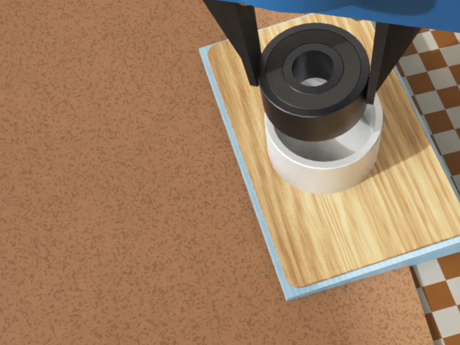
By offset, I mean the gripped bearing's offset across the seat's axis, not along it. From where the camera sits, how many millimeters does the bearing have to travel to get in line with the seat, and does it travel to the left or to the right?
4.0 mm, to the right
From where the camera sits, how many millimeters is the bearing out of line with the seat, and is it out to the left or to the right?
4.0 mm, to the left
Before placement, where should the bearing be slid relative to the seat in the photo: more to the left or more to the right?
It should be slid more to the right.
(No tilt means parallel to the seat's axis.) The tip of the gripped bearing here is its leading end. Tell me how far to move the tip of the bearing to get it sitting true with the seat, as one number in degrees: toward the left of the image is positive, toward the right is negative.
3°
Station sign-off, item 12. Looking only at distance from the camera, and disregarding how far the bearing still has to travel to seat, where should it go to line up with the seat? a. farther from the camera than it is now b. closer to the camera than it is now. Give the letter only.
b
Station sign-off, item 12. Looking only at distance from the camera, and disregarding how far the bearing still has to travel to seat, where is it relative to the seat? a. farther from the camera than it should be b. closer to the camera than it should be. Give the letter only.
a
